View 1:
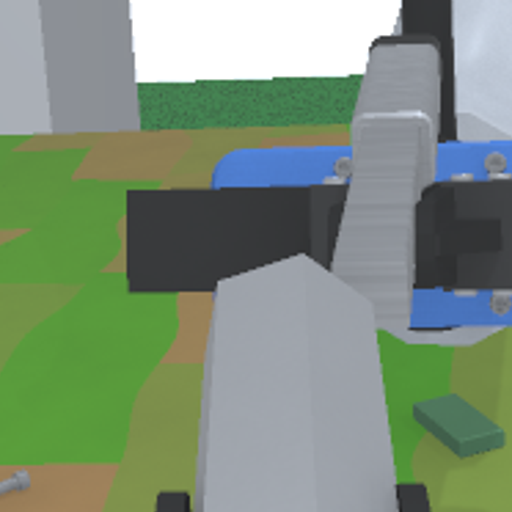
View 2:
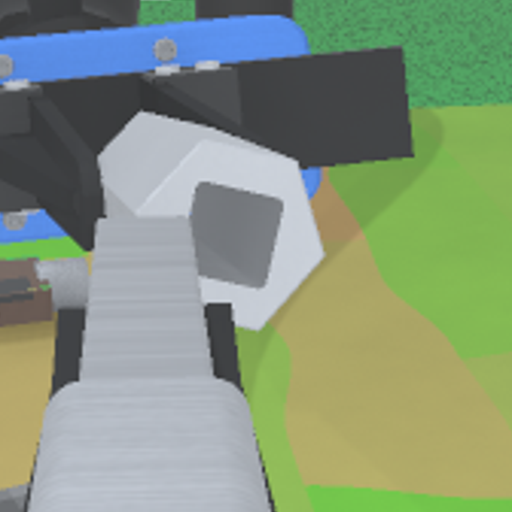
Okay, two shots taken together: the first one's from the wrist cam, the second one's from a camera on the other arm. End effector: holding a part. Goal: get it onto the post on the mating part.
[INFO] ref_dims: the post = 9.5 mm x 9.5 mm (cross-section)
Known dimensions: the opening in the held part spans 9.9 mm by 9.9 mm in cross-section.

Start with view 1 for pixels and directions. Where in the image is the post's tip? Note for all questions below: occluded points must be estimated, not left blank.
(370, 295)

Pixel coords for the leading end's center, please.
(287, 328)

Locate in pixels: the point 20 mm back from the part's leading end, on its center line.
(290, 433)

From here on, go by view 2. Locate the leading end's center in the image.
(231, 235)

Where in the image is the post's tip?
(144, 263)

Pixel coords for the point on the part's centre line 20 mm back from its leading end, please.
(198, 211)

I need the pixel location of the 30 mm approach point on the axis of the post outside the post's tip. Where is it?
(142, 195)

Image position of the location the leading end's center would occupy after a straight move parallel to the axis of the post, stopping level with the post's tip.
(237, 257)

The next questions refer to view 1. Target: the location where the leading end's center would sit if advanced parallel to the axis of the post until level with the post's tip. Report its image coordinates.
(296, 294)

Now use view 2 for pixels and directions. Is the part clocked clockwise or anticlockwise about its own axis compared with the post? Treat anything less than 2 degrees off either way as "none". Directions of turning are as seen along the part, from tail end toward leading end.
Anticlockwise

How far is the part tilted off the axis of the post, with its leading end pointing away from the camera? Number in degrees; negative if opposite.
-5

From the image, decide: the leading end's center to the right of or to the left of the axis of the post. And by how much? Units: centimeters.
0.9 cm right

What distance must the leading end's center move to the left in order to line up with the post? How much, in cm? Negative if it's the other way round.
0.9

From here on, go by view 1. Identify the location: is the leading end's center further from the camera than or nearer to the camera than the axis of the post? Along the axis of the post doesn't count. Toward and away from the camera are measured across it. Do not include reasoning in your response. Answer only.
Further

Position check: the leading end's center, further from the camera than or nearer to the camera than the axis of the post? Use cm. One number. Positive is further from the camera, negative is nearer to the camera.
0.2
